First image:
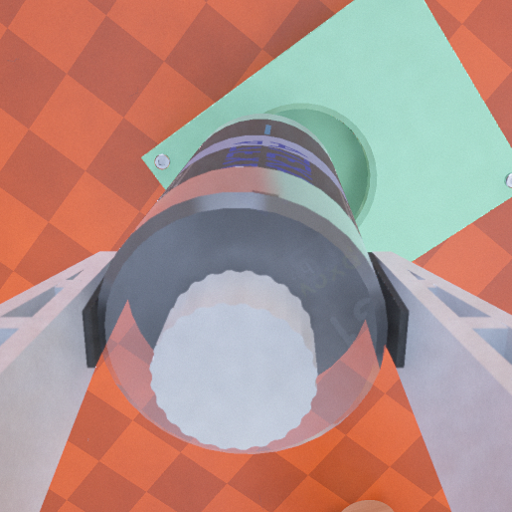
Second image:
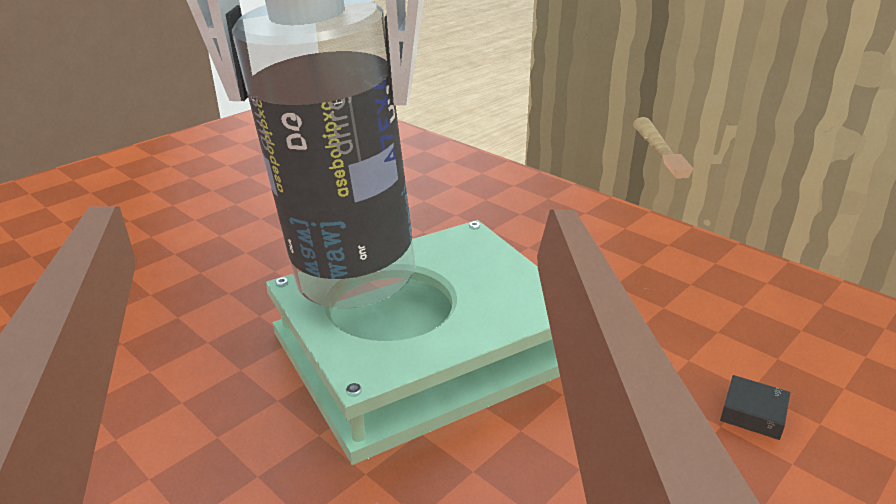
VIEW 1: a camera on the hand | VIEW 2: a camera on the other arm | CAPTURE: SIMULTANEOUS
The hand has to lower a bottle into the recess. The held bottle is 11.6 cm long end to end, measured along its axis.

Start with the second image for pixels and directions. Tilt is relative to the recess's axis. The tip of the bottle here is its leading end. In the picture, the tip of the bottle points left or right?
right
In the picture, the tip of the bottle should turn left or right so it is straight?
left
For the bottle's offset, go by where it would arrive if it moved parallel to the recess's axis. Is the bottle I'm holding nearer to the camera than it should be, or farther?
It's farther than it should be.
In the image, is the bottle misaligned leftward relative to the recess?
Yes
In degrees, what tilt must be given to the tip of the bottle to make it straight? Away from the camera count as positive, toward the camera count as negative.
-2.7°
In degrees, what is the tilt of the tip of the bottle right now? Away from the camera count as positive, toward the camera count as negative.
+2.7°
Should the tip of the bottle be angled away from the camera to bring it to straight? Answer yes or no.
no
